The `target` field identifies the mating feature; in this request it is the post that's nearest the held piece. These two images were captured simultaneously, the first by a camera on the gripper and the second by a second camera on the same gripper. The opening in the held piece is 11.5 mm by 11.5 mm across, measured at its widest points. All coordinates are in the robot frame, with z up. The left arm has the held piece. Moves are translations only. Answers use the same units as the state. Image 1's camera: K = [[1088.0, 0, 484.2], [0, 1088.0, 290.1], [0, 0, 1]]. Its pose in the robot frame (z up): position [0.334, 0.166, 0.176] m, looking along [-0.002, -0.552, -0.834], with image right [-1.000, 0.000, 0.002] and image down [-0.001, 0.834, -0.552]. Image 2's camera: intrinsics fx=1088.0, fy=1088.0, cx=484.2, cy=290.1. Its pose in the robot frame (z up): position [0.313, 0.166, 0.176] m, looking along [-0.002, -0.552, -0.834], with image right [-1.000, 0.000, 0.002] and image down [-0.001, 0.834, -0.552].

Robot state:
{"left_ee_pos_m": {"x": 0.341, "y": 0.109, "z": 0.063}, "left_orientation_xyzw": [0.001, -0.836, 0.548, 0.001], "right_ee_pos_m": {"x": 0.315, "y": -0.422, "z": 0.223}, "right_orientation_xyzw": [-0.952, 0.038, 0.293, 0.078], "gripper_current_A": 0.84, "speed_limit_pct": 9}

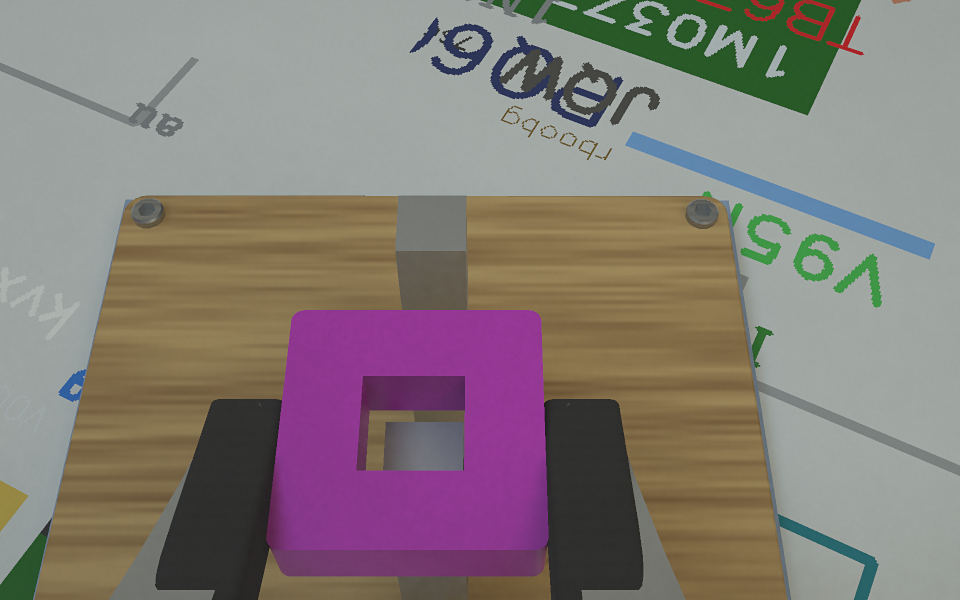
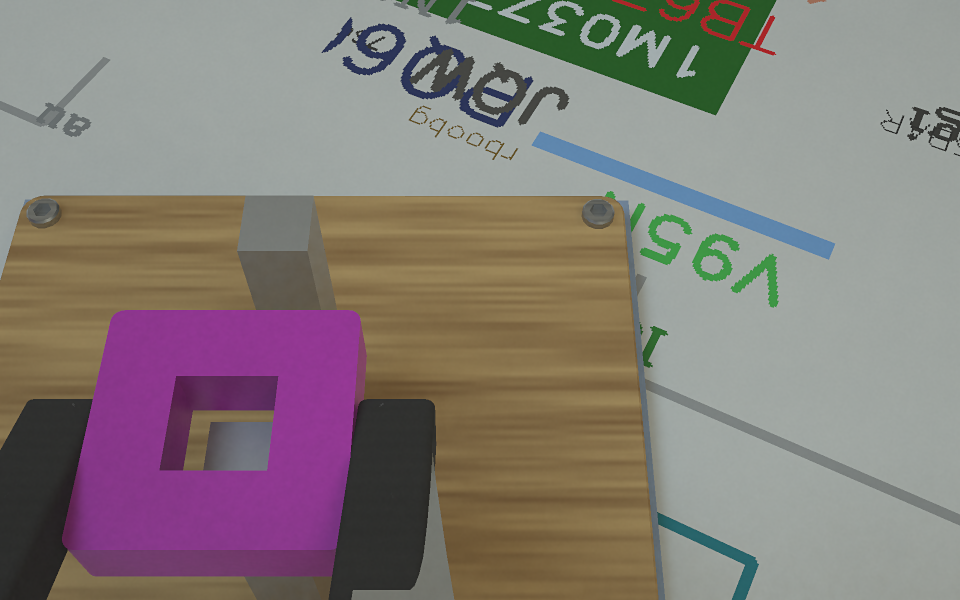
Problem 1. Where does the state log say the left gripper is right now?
{"x": 0.341, "y": 0.109, "z": 0.063}
